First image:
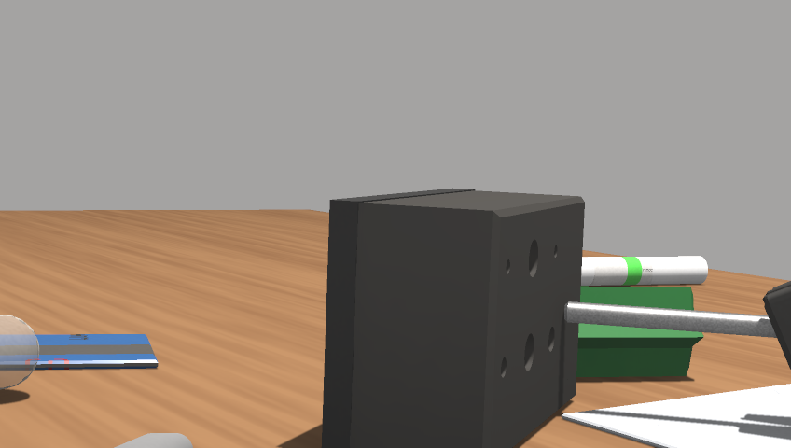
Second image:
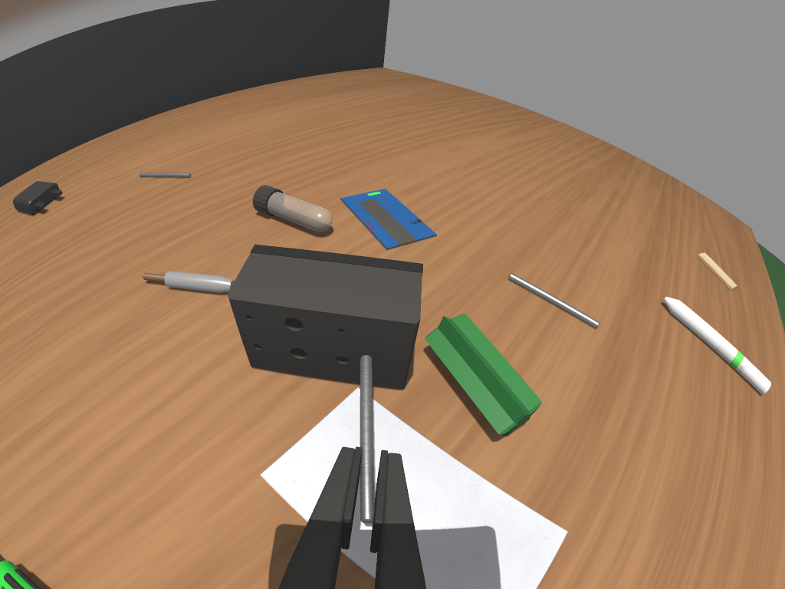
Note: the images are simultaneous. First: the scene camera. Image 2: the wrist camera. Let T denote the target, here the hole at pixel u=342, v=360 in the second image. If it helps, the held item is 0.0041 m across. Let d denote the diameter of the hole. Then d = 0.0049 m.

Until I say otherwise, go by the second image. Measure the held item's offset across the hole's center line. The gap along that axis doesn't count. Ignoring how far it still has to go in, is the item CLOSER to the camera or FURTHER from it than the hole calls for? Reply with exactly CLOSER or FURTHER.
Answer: CLOSER

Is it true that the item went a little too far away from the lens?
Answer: No

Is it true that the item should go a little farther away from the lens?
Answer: Yes

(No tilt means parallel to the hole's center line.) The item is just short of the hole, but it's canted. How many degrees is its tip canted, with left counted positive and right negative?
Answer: +7°

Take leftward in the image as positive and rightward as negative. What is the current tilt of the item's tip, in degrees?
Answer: 7°

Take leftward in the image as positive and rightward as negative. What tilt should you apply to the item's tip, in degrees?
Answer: -7°

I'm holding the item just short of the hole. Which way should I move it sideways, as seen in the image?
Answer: Left.

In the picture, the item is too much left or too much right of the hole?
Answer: Too much right
